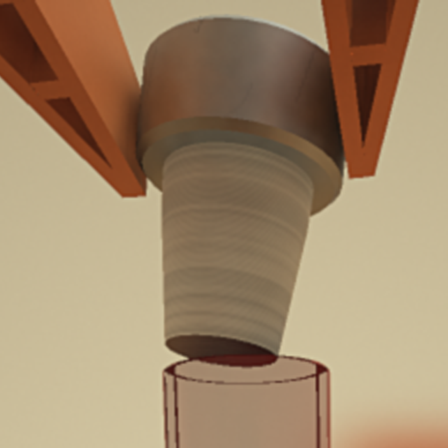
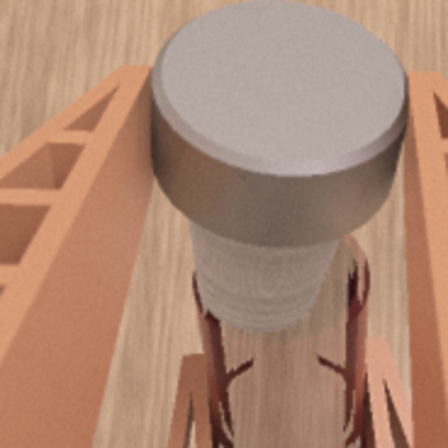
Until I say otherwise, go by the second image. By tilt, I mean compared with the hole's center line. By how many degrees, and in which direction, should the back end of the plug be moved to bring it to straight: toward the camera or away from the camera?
4°, toward the camera
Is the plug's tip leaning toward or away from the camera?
It's leaning toward the camera.
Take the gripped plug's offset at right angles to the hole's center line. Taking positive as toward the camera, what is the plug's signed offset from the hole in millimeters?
+2.5 mm
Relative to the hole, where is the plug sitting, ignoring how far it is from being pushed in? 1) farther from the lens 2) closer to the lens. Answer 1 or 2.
2
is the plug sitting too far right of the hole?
no
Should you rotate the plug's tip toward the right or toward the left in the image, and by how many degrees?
Toward the right, 7°
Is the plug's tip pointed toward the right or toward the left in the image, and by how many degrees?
Toward the left, 7°
